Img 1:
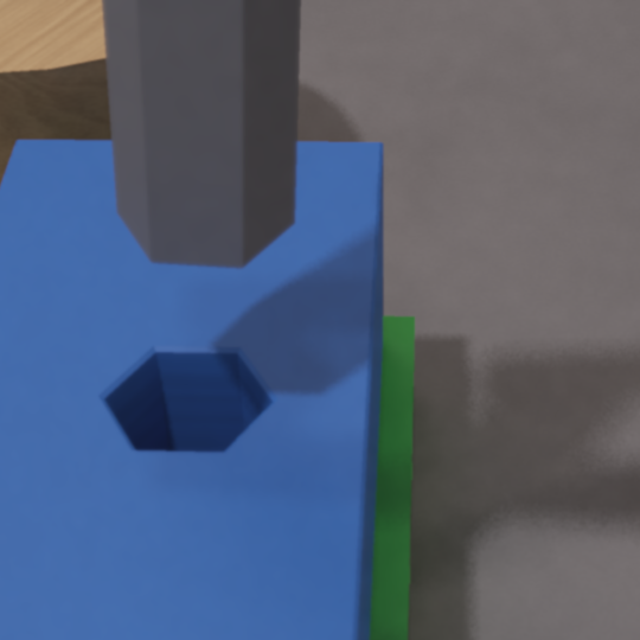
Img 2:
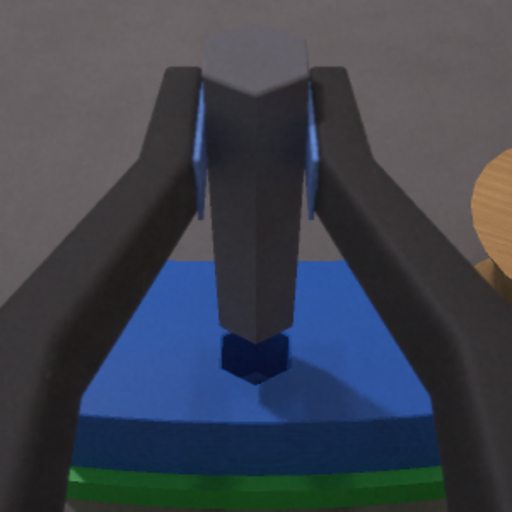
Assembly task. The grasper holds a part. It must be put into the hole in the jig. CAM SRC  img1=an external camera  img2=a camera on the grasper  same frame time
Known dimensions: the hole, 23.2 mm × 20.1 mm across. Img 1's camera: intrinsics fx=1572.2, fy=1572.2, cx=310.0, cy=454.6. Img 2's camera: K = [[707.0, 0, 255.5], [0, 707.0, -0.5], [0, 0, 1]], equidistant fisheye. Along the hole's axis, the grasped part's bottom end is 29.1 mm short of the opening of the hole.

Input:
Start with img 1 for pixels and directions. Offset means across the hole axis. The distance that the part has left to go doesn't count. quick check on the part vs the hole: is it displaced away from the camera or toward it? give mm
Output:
toward the camera, 0.7 mm
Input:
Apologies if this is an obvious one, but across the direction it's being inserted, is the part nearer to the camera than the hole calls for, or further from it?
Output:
nearer
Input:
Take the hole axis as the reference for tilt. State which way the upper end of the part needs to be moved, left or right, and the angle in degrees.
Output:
Left, 3 degrees
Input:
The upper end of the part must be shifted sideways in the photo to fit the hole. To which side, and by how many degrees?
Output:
Left, 3°
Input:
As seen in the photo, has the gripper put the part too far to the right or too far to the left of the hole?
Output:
It has put it too far to the right.
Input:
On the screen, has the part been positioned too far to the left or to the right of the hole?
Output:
It has been positioned too far to the right.
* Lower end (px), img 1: (205, 220)
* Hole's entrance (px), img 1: (187, 397)
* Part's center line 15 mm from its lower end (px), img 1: (203, 115)
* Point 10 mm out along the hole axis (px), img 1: (181, 340)
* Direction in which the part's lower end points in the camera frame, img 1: [-0.03, 0.72, 0.70]
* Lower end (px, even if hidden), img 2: (256, 310)
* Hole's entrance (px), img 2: (255, 351)
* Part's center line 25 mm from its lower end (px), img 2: (256, 255)
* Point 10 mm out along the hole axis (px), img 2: (255, 334)
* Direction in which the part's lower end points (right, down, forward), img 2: [0.00, 0.84, 0.54]
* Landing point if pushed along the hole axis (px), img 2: (256, 364)
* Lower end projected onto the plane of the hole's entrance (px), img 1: (222, 397)
